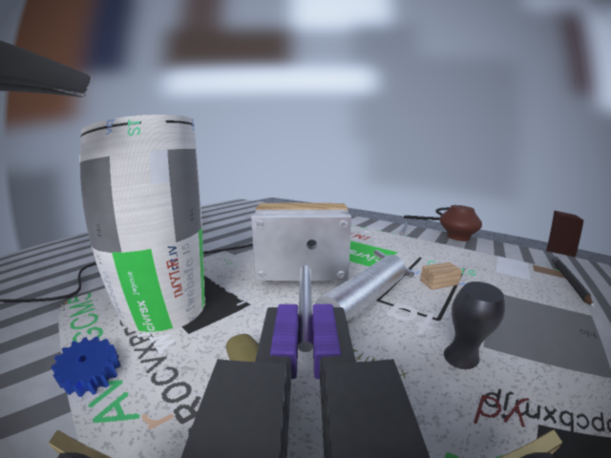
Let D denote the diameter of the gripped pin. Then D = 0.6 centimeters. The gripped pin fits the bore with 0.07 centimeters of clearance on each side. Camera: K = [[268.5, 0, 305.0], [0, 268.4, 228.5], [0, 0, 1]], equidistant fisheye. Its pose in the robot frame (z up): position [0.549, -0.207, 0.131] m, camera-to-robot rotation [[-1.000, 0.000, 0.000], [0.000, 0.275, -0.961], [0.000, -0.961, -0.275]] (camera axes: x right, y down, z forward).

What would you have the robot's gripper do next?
Swing the gripped pin's back end 5.8 degrees to the near side, pivoting on its tip. Shift the gripped pin 4 mm right and 1 mm to the near side. Then push it straight in.
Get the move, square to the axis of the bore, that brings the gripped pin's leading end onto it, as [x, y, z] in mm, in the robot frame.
[-4.4, 0.0, 0.8]
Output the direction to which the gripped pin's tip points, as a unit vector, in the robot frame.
[0.00, -0.99, 0.10]
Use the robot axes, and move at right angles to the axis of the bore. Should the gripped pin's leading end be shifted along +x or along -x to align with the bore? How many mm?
-x, 4 mm
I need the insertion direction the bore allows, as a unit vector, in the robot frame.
[0.00, -1.00, 0.00]
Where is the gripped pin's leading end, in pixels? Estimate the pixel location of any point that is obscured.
(305, 270)
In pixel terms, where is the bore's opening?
(311, 244)
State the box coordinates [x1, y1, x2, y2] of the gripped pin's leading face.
[300, 265, 310, 274]
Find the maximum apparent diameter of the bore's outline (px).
11 px
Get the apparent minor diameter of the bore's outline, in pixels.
10 px
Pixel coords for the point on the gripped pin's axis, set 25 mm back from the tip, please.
(305, 296)
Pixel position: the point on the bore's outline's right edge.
(317, 244)
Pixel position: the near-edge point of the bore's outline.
(311, 239)
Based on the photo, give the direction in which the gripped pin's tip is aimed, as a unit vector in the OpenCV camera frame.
[0.00, -0.37, 0.93]
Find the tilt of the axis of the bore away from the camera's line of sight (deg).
19.3 degrees
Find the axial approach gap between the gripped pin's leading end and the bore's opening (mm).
41 mm
